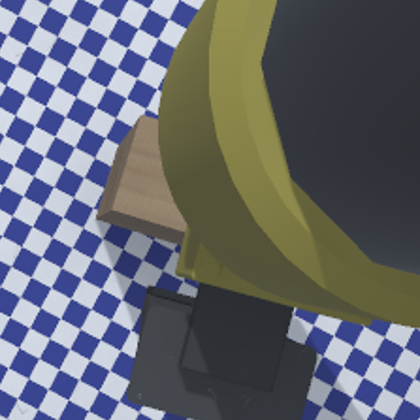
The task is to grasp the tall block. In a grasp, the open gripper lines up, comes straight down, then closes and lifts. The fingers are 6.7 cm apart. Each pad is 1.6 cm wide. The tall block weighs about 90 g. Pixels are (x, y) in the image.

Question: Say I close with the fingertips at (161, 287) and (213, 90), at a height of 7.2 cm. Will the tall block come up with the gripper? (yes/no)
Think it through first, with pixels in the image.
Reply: Way in: clear.
The fingers overlap it by 3.3 cm from their tips.
Width at the pads: 2.9 cm
Once gripped, the pads press on it head-on.
Weight: about 90 g
Center of mass: (180, 194), 0.1 cm horizontally from the middle of where it's gripped
The pads can hold that.
Answer: yes
